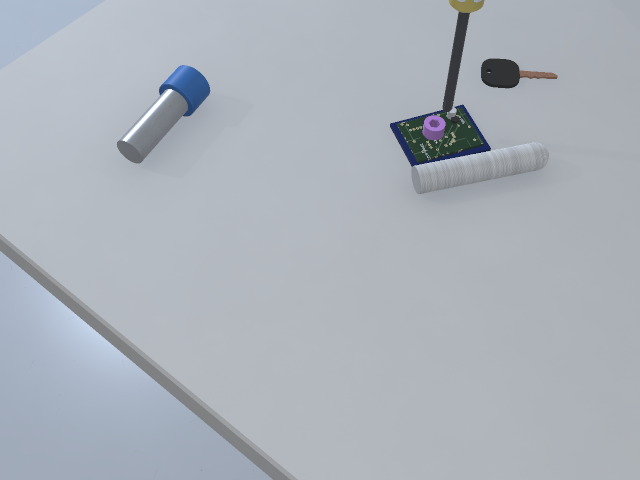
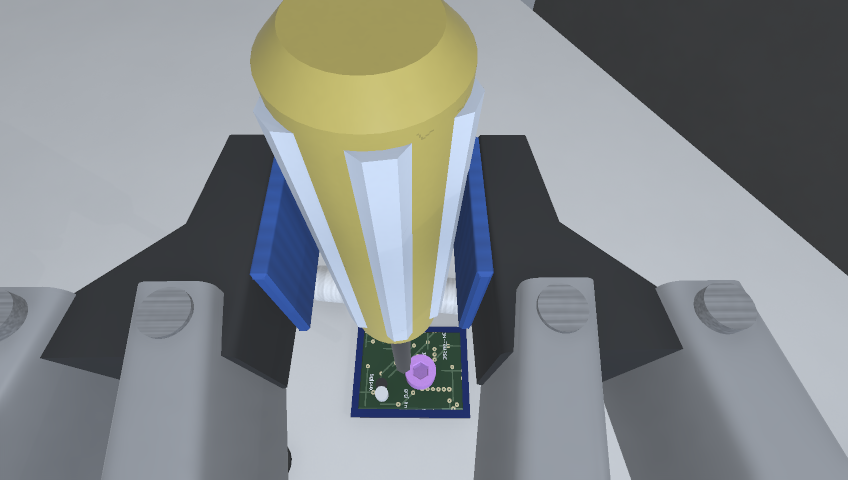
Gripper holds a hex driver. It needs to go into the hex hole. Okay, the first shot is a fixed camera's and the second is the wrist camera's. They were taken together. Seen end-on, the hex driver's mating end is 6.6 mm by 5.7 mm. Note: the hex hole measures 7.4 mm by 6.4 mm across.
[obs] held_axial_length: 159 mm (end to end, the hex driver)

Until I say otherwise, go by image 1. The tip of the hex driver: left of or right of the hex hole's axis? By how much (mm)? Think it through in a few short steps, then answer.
Tip at (447, 109), hex hole at (434, 123)
Gap along the axis ≈ 10.6 mm
Pushed straight in, it lands at (444, 120)
Its miss has a component of 9.4 px right
Scale that way ≈ 1.51 px/mm
Offset = 9.4 / 1.51 = 6.2 mm
So: Right, 6.2 mm

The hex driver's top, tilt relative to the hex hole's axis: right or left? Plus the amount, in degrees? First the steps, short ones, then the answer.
Tip at (447, 109)
50 mm back along its center line: (457, 49)
If it were straight, that would be at (458, 50)
The difference has a component of 1.1 px left
At about 1.66 px/mm, that's 1.1 / 1.66 = 0.7 mm
Its top leans asin(0.7 / 50) = 1° that way, so its tip points right
So: Left, 1 degree

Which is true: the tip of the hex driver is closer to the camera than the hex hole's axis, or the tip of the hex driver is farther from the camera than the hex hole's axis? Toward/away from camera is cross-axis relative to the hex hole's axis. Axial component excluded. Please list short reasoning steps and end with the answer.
Tip at (447, 109), hex hole at (434, 123)
Gap along the axis ≈ 10.6 mm
Pushed straight in, it lands at (444, 120)
Its miss has a component of 4.7 px farther from the camera
Scale that way ≈ 1.09 px/mm
Offset = 4.7 / 1.09 = 4.3 mm
So: Farther

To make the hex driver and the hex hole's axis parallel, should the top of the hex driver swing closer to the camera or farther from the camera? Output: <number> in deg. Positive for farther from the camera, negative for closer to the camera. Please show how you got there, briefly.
If it were straight, the hex driver would be seen about 45° from end-on
It's seen about 46° from end-on
Its top leans 46 - 45 = 1° farther from the camera, so its tip points closer to the camera
So: -1
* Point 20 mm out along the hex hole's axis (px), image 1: (438, 101)
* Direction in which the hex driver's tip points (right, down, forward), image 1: [0.00, 0.59, 0.81]
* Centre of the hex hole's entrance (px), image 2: (420, 370)
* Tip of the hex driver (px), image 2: (403, 366)
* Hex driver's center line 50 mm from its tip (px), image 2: (400, 338)
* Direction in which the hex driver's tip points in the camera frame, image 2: [-0.02, 0.46, 0.89]
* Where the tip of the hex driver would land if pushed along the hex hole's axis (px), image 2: (404, 370)
